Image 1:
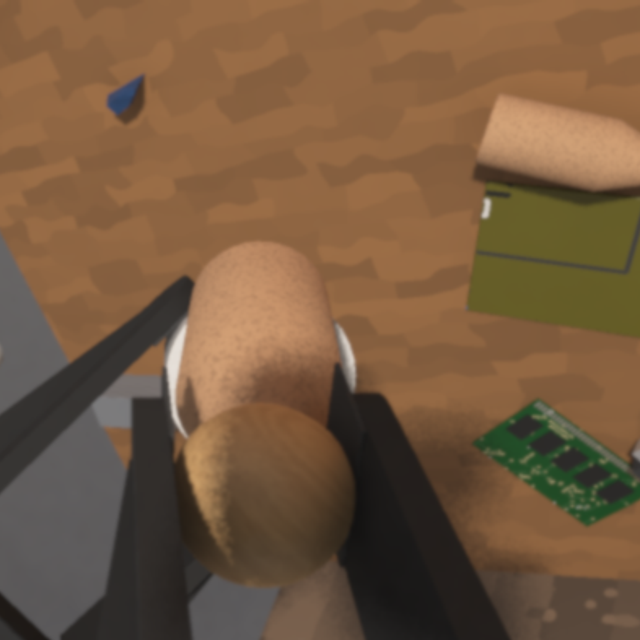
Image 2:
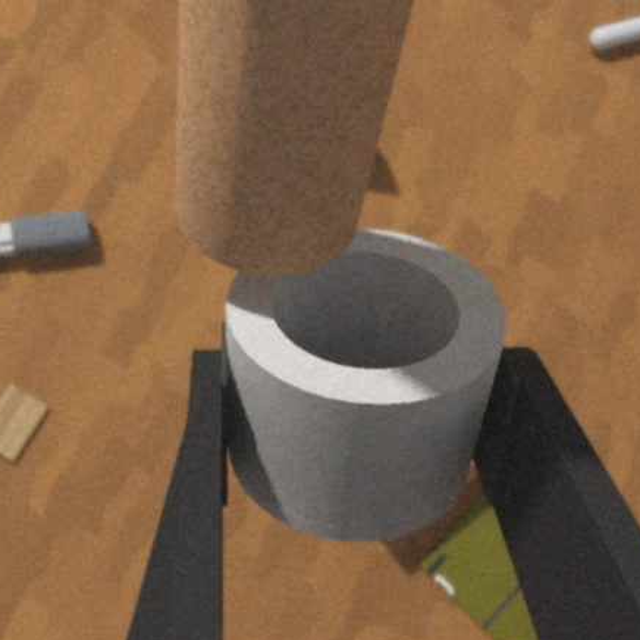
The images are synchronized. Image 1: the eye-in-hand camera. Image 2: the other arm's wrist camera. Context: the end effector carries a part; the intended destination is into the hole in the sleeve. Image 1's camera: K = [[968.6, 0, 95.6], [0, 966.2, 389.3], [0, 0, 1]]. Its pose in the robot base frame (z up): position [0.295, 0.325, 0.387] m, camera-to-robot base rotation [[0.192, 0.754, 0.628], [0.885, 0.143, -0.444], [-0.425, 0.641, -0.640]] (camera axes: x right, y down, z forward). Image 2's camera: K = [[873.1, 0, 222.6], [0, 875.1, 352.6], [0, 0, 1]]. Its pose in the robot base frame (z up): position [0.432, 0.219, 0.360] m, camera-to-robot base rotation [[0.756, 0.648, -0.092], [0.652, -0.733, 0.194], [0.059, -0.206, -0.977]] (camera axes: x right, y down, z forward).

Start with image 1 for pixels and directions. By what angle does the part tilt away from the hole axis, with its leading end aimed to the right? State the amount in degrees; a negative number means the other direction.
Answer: 5

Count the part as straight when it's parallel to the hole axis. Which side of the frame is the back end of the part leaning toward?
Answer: Left

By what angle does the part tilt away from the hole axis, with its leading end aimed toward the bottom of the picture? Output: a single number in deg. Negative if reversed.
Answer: -10

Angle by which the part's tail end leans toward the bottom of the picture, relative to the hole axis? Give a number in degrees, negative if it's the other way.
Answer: 10

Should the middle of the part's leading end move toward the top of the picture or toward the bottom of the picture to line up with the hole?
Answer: down

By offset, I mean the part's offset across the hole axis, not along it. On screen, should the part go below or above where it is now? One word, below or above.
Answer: below
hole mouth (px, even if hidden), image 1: (259, 381)
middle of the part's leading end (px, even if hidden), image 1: (258, 306)
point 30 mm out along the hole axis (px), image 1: (276, 419)
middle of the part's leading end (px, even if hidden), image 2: (266, 210)
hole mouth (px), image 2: (364, 305)
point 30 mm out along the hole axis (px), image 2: (387, 117)
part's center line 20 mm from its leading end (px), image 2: (281, 98)
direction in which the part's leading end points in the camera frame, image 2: [-0.06, 0.60, 0.79]
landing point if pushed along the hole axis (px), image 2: (265, 261)
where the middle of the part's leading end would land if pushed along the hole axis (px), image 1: (254, 298)
